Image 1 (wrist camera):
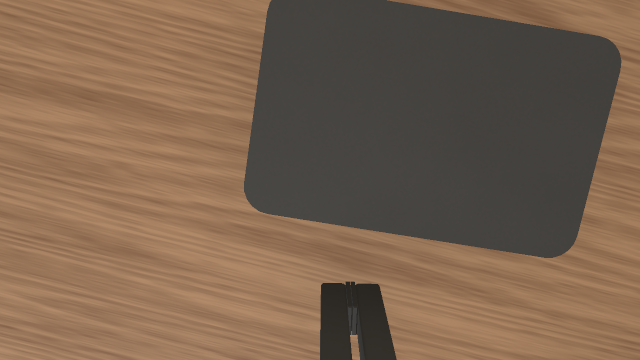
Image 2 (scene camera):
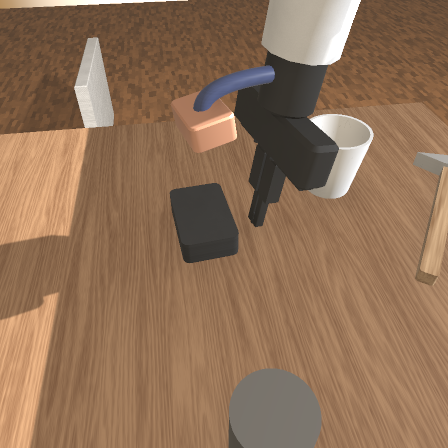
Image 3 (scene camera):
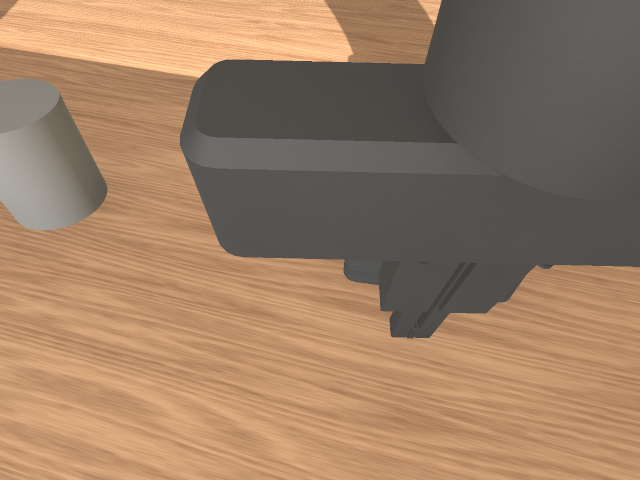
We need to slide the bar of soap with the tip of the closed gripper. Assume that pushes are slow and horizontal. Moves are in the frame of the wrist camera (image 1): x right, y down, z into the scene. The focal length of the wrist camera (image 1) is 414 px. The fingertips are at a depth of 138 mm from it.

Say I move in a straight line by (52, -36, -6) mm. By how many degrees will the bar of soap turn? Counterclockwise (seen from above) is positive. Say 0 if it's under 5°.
22
